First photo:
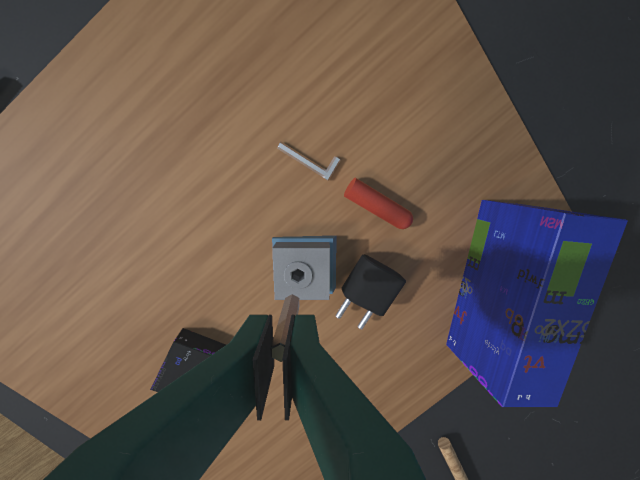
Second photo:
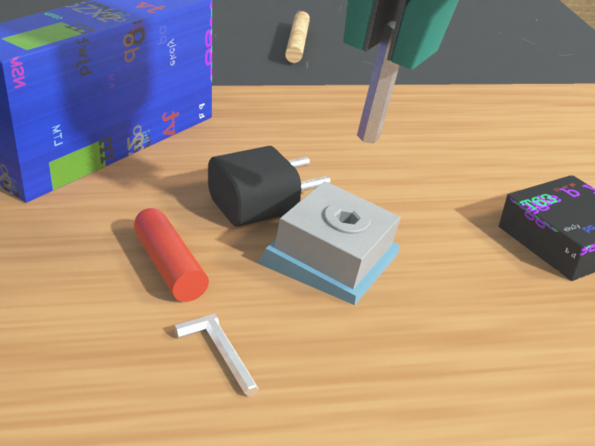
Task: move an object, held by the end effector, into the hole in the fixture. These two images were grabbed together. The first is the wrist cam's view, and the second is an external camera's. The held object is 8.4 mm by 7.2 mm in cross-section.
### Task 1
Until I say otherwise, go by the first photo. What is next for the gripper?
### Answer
It's lined up and straight, so guide it straight in.
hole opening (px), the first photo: [298, 275]
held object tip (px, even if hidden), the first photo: [292, 301]
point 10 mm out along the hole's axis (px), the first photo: [296, 281]
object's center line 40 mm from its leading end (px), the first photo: [281, 348]
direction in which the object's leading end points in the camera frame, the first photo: [0.00, -0.26, 0.97]
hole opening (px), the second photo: [347, 216]
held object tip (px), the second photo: [367, 138]
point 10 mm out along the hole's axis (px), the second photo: [352, 195]
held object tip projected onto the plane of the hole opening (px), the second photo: [347, 216]
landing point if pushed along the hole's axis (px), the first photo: [298, 275]
